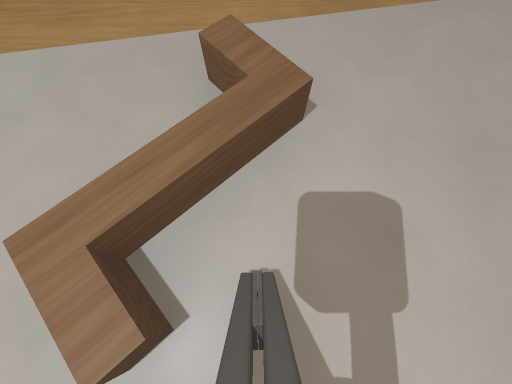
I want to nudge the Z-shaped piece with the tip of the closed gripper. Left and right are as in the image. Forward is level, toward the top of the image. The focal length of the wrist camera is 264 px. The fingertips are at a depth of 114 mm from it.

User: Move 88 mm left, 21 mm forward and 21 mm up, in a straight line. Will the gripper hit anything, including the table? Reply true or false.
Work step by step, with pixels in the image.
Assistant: Path of the gripper's tip: (257, 282) to (32, 223)
Height above the table: 7 mm to 28 mm
After 28 mm, a finger hits the Z-shaped piece at (143, 339).
Answer: true

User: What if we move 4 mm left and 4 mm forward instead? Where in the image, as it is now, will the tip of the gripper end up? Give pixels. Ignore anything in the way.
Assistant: (249, 273)

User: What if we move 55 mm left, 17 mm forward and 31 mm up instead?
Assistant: (97, 226)
